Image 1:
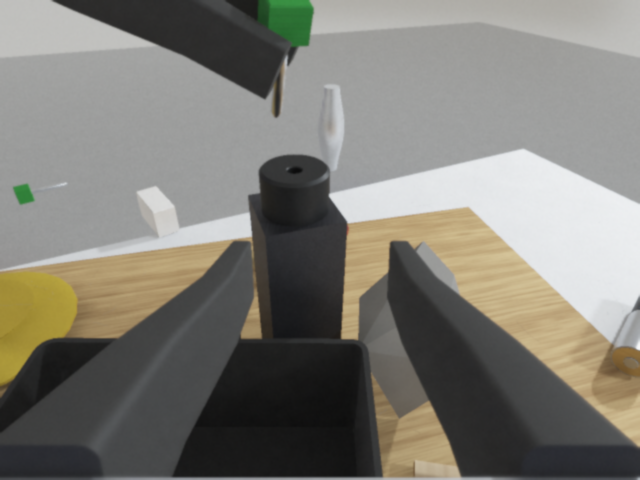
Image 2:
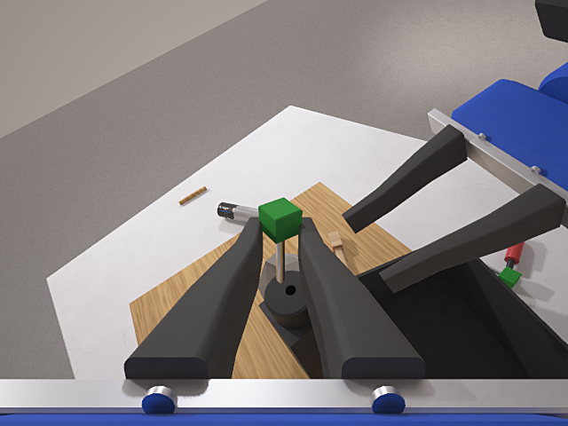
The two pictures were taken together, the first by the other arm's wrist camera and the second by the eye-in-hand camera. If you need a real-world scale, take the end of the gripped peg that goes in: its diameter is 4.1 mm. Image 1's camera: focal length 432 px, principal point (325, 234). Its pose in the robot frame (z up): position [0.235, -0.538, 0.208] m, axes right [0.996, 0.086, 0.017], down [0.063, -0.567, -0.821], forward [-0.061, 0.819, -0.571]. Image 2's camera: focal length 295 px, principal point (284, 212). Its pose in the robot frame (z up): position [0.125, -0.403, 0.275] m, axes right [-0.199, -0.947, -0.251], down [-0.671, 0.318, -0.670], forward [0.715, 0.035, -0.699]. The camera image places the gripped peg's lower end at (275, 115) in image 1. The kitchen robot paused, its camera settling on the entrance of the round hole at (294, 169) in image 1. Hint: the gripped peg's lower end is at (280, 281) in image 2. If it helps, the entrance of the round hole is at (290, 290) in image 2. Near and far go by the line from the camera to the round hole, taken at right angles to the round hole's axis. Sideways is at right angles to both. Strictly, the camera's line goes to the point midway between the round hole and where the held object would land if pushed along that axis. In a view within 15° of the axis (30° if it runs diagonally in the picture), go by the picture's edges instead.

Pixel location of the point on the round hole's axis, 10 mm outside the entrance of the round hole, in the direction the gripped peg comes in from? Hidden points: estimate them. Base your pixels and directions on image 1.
(293, 145)
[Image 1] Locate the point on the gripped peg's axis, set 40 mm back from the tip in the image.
(285, 4)
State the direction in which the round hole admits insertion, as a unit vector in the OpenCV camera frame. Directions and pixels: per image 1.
[-0.02, 0.82, 0.57]
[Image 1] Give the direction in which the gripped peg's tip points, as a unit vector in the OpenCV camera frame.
[-0.16, 0.60, 0.78]
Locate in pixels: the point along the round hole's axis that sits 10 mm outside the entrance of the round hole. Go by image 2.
(286, 280)
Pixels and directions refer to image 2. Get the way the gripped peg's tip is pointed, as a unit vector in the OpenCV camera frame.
[0.00, 0.84, 0.55]
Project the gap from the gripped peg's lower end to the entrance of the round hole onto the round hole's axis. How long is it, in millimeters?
20.6 mm
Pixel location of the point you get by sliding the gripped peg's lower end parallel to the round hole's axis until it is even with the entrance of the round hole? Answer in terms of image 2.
(290, 301)
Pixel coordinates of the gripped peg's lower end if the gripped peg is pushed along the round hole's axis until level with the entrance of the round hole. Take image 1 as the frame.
(278, 167)
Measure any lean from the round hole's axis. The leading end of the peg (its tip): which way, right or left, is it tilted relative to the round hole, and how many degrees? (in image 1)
Left, 7°
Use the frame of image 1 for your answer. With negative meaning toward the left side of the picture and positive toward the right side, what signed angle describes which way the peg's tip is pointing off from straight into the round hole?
-7°
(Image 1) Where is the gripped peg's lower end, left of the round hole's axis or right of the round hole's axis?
Left
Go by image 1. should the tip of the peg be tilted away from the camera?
no
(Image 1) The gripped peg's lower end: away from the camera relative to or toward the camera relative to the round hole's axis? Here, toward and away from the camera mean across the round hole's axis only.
Away
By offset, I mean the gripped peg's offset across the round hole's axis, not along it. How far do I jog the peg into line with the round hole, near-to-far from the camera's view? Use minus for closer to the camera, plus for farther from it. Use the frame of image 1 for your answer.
-2.6 mm
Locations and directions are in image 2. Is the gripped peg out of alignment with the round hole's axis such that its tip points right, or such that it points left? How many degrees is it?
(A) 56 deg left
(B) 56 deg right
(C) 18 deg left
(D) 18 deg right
C
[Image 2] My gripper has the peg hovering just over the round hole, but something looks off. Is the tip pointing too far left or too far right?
Too far left.
